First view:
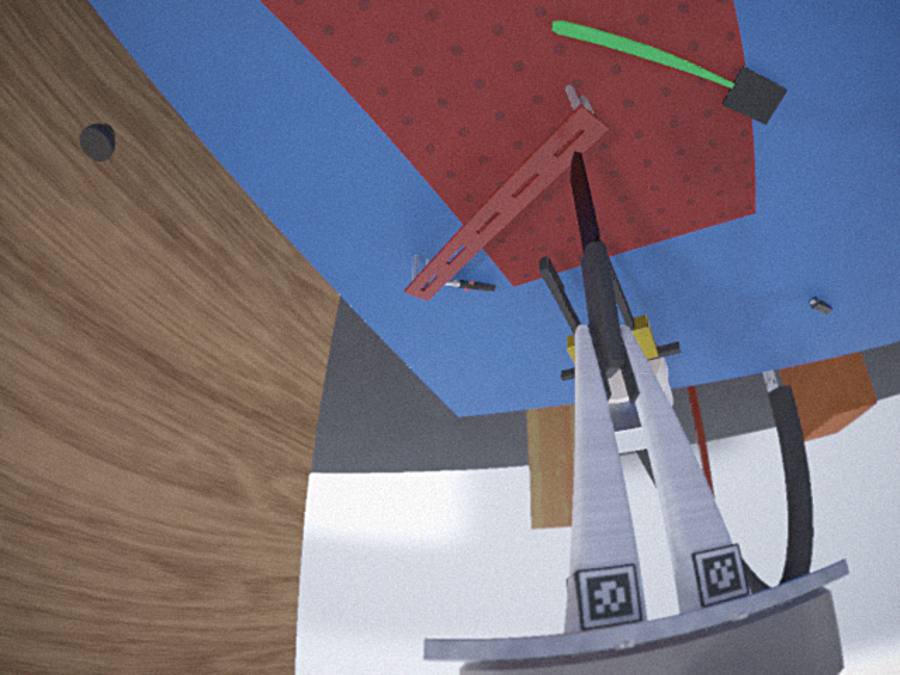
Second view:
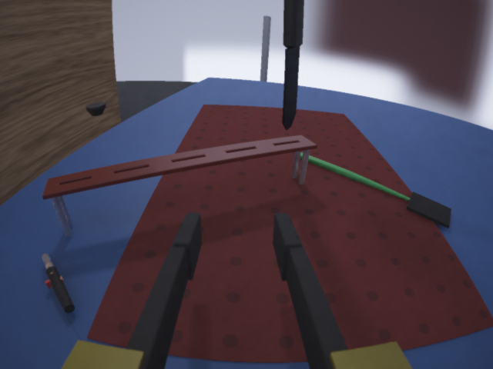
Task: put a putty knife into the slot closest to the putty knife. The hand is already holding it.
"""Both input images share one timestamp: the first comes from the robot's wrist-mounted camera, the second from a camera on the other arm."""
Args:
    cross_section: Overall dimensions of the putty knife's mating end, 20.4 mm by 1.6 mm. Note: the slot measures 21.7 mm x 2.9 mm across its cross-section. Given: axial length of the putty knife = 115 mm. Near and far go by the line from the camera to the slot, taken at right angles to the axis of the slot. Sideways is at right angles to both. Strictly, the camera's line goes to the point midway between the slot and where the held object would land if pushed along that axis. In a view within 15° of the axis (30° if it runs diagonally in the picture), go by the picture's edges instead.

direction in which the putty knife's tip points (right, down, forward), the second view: [0.02, 0.79, 0.62]
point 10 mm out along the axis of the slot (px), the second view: (288, 130)
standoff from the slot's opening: 11.7 mm
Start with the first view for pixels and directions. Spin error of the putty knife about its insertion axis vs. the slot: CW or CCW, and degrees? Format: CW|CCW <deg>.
CCW 33
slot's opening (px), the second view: (286, 142)
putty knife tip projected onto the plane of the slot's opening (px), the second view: (286, 142)
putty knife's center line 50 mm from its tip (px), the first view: (589, 232)
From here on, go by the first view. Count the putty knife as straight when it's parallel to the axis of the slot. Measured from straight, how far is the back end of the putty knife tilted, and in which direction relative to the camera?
6°, away from the camera
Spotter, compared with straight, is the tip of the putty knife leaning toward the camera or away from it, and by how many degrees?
Toward the camera, 6°
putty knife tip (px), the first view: (573, 156)
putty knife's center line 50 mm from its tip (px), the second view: (292, 60)
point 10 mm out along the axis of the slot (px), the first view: (572, 154)
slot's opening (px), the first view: (568, 143)
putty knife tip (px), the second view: (288, 128)
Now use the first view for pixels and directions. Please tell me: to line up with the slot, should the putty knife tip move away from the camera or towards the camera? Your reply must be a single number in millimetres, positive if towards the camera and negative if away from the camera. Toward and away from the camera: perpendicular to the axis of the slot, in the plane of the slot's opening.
0.2
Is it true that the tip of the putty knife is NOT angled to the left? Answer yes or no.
yes
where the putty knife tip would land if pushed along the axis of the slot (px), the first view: (569, 144)
